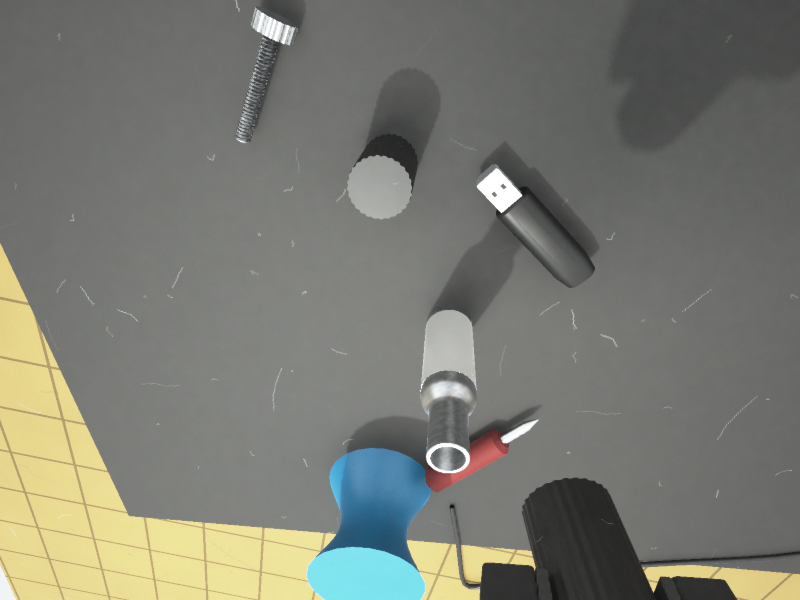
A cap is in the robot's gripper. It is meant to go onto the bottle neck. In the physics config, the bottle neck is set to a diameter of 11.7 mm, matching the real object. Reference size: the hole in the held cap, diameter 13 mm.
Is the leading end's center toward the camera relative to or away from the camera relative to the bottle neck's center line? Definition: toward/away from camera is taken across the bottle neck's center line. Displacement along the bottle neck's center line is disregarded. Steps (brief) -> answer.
Leading end at (566, 506), bottle neck at (448, 459)
Gap along the axis ≈ 23.3 mm
Pushed straight on, it lands at (546, 422)
Its miss has a component of 31.1 px toward the camera
Scale that way ≈ 2.77 px/mm
Offset = 31.1 / 2.77 = 11.2 mm
Answer: Toward

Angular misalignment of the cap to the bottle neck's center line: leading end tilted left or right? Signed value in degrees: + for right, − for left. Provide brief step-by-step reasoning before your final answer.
Leading end at (566, 506)
10 mm back along its center line: (582, 554)
If it were straight, that would be at (576, 554)
The difference has a component of 5.4 px right
At about 5.61 px/mm, that's 5.4 / 5.61 = 1.0 mm
Its rear end leans asin(1.0 / 10) = 6° that way, so its leading end points left
Answer: -6

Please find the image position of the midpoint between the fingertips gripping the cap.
(597, 586)

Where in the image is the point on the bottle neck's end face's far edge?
(450, 473)

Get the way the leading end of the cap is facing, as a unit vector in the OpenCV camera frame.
[-0.01, -0.51, 0.86]

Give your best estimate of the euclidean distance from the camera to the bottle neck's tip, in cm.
13.5 cm

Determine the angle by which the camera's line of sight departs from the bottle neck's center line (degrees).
49°

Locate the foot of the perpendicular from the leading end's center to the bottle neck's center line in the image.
(447, 541)
